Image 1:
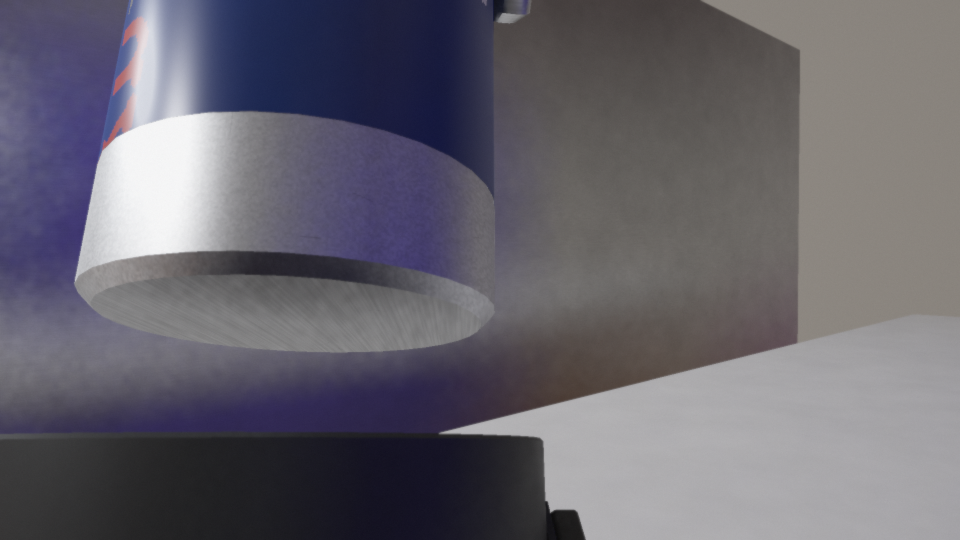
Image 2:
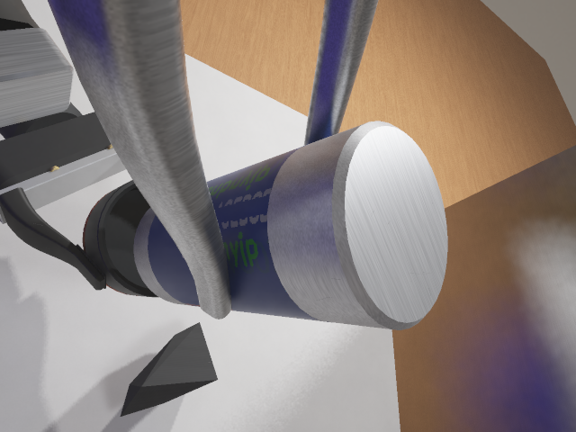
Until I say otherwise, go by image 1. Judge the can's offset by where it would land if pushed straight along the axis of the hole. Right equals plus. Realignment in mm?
-2.1 mm
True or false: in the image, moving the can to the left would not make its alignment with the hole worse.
True
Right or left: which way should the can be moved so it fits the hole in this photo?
left
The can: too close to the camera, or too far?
Too far
